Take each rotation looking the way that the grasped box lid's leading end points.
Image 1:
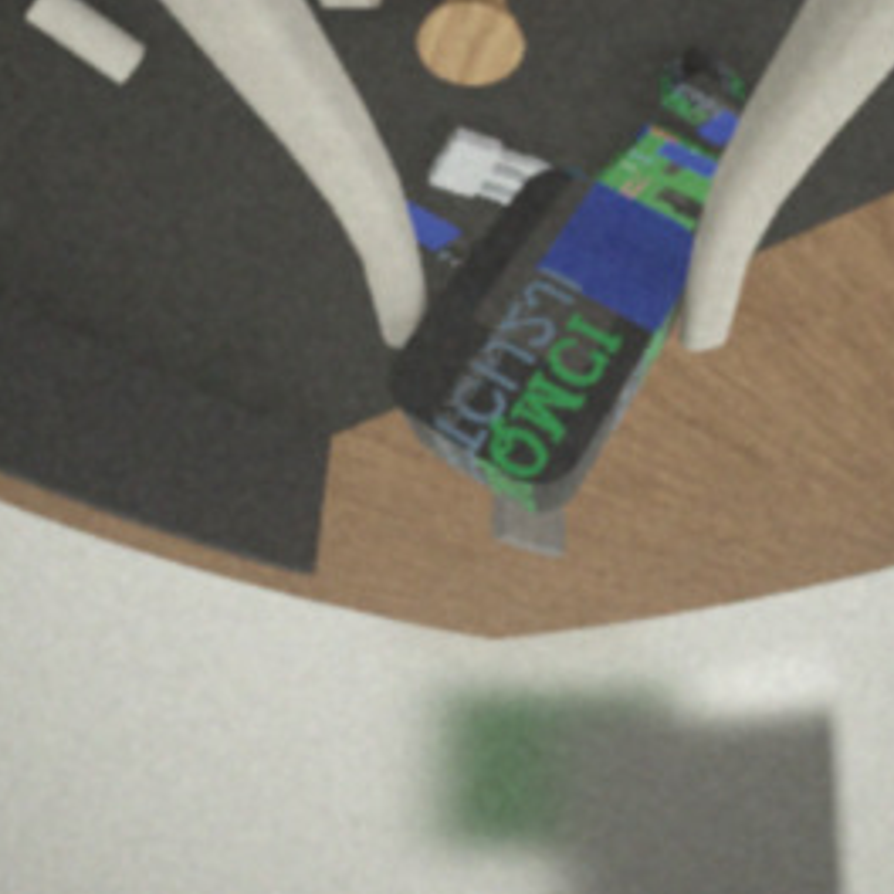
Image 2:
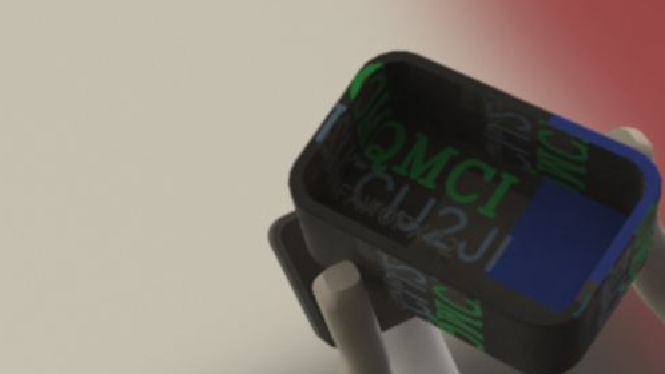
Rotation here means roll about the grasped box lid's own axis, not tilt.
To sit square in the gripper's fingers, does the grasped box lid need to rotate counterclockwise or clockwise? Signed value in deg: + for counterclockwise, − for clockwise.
31

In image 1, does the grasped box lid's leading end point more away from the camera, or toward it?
away
